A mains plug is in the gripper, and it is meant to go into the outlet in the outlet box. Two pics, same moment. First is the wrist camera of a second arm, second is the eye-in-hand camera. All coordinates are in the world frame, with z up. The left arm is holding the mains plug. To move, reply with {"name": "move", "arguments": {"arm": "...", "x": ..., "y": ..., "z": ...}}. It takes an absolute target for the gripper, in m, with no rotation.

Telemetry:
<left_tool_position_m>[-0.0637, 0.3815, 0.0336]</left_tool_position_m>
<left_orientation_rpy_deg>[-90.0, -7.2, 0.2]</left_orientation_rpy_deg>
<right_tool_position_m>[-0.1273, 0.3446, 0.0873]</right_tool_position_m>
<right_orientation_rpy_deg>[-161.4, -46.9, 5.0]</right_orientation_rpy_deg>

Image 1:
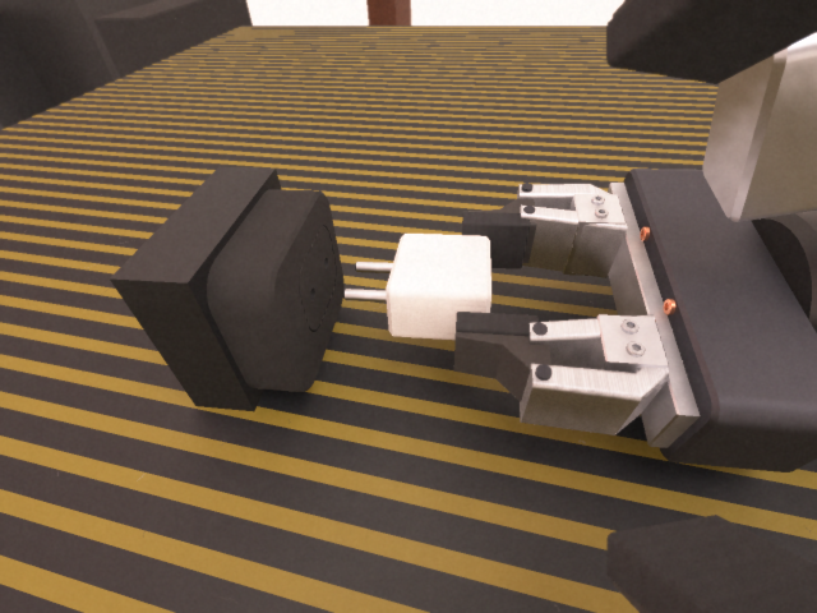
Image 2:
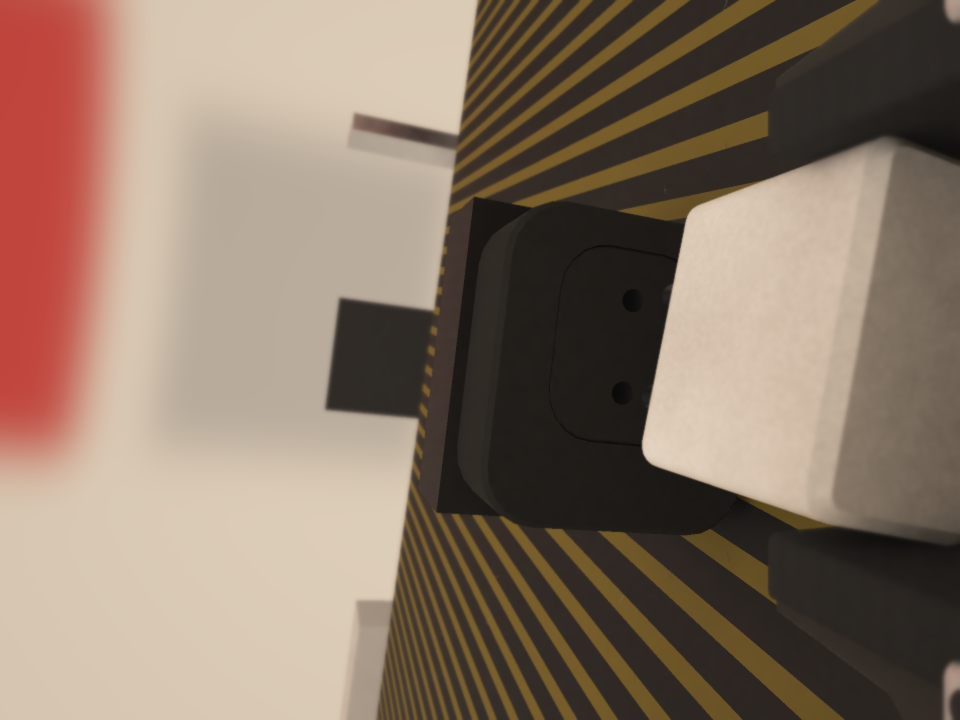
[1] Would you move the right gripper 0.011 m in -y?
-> {"name": "move", "arguments": {"arm": "right", "x": -0.1273, "y": 0.3336, "z": 0.0873}}
